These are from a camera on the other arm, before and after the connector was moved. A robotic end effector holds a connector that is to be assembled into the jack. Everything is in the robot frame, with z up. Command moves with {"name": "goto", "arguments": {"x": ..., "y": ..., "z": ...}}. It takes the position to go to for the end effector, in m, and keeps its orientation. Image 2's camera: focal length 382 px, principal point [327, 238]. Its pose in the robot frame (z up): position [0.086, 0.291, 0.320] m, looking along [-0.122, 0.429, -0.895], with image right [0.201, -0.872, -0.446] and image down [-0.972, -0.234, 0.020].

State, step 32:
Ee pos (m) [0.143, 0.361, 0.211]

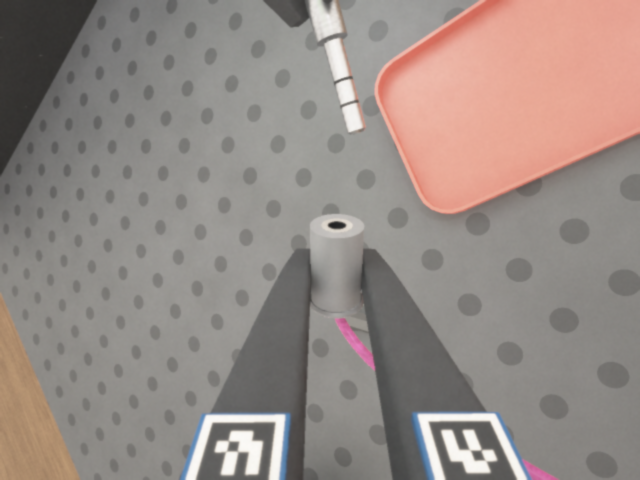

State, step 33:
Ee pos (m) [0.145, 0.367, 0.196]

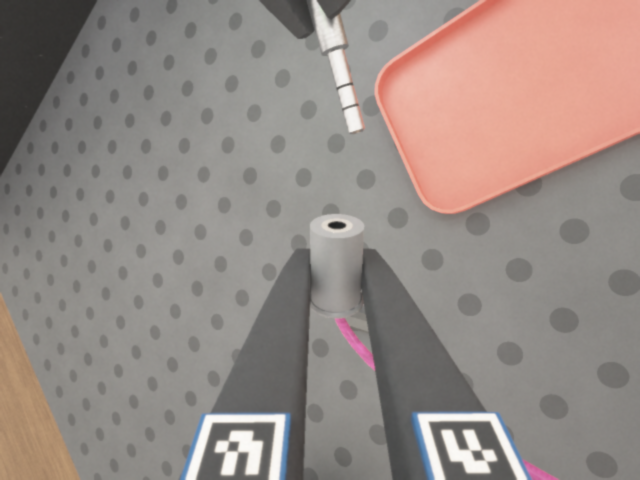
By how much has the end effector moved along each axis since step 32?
[0.002, 0.006, -0.015]
